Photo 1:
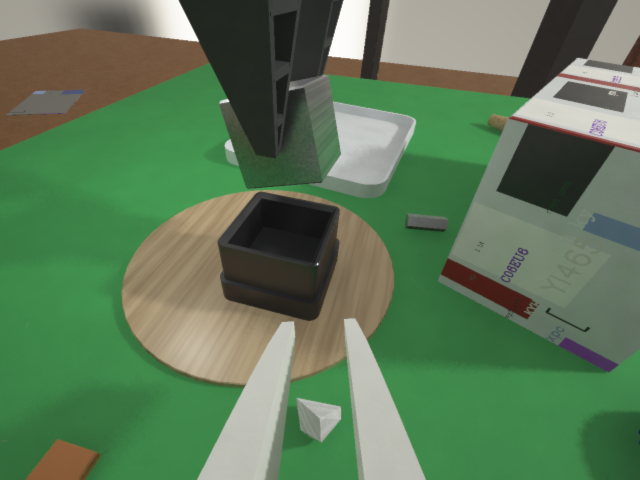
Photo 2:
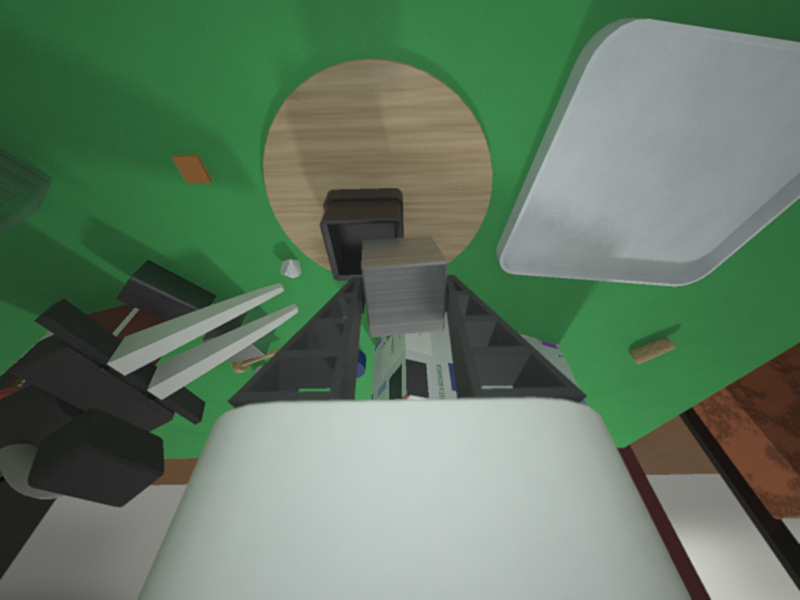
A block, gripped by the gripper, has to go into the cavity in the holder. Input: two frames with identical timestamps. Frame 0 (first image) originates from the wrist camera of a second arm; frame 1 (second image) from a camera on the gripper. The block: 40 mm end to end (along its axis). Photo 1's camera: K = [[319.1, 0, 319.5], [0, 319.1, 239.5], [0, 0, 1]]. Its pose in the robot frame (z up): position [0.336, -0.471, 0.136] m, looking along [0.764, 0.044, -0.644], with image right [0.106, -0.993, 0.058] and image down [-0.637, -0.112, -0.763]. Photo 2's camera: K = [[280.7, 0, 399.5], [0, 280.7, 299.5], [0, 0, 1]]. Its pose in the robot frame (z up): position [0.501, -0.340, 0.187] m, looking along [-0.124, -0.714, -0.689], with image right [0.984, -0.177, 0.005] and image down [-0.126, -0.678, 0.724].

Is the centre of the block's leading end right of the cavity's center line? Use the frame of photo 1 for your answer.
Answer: yes
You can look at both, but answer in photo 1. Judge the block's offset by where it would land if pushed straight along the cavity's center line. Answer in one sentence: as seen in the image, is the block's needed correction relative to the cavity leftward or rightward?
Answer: Its needed correction is leftward.
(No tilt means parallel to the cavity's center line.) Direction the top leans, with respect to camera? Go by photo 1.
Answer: Away from the camera.
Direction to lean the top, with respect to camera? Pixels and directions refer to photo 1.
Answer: Toward the camera.
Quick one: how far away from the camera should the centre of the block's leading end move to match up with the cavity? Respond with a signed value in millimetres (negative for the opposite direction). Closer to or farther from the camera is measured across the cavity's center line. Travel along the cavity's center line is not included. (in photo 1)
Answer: -21.2
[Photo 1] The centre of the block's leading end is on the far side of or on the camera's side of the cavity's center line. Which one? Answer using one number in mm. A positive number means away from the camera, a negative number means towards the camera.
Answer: 21.2
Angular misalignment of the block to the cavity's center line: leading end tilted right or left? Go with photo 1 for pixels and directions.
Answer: right
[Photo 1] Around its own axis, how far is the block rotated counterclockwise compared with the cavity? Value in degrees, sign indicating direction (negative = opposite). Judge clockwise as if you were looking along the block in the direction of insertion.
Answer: 0
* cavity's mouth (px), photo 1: [283, 223]
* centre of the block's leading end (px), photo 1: [296, 171]
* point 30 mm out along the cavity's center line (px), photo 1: [282, 168]
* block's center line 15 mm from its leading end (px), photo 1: [289, 142]
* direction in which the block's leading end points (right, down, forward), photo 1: [0.19, 0.85, 0.49]
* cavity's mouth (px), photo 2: [363, 253]
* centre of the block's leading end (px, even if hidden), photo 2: [398, 269]
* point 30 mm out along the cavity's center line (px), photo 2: [359, 285]
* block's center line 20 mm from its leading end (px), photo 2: [401, 284]
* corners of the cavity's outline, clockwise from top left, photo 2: [326, 226], [393, 225], [396, 276], [338, 277]
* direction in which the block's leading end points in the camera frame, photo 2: [-0.10, -0.50, 0.86]
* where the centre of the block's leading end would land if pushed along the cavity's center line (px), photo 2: [398, 251]
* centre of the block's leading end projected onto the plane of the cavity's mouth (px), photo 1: [296, 199]
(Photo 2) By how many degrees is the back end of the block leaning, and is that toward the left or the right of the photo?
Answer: 4°, toward the right.
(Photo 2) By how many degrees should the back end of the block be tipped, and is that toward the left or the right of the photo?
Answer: 4°, toward the left.
